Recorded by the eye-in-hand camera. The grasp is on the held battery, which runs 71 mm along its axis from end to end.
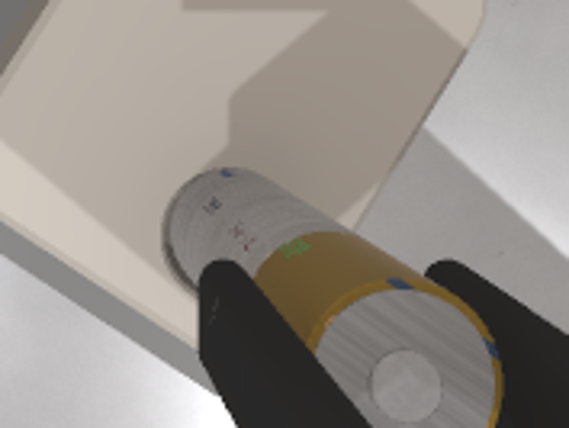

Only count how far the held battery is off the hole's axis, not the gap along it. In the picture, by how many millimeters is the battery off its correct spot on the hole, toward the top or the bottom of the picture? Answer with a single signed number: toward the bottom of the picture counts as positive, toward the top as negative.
-1.4 mm
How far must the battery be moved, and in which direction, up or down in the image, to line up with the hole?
1.4 mm down
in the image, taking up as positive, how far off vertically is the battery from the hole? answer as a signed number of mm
+1.4 mm
